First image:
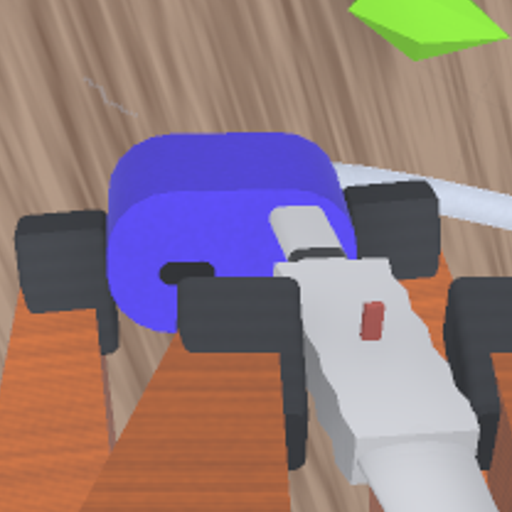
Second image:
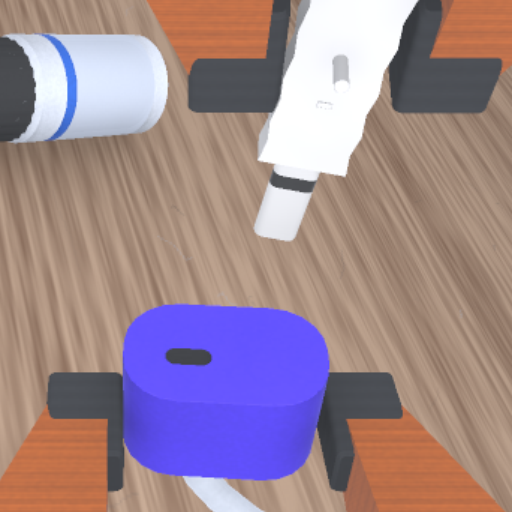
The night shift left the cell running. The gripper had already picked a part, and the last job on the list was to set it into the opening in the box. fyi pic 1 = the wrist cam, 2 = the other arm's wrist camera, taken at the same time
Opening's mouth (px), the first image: [187, 273]
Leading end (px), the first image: [295, 215]
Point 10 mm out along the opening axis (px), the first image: [190, 319]
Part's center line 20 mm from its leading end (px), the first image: [350, 325]
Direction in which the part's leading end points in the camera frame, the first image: [-0.19, -0.45, 0.87]
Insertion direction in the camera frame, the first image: [-0.05, -0.40, 0.91]
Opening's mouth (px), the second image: [188, 356]
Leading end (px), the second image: [274, 233]
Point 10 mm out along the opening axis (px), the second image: [192, 301]
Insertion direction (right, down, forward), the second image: [0.01, 0.69, 0.72]
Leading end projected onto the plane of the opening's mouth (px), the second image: [264, 295]
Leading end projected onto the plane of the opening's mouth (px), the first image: [285, 169]

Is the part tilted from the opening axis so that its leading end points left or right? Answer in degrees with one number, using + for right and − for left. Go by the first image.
-7

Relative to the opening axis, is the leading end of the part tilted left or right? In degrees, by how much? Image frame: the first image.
7° left

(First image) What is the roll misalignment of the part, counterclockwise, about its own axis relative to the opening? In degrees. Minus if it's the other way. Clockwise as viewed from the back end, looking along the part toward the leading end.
-3

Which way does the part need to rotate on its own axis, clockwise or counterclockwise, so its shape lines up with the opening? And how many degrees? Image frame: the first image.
3° counterclockwise

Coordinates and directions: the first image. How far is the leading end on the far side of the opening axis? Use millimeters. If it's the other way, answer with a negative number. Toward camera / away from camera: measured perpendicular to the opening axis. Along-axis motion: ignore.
-10

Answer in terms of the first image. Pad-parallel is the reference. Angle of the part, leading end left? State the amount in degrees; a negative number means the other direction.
10

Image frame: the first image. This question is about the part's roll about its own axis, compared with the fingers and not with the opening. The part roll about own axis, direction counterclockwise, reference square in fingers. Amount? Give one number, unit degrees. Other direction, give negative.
-3

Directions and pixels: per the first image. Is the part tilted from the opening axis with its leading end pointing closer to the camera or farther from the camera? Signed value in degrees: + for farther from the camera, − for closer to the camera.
-4

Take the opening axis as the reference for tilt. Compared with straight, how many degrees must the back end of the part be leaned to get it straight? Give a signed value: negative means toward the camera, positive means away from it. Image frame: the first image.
-4°

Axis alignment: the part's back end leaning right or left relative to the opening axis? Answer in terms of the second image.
Right

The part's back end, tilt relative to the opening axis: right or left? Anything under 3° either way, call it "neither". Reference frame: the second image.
Right
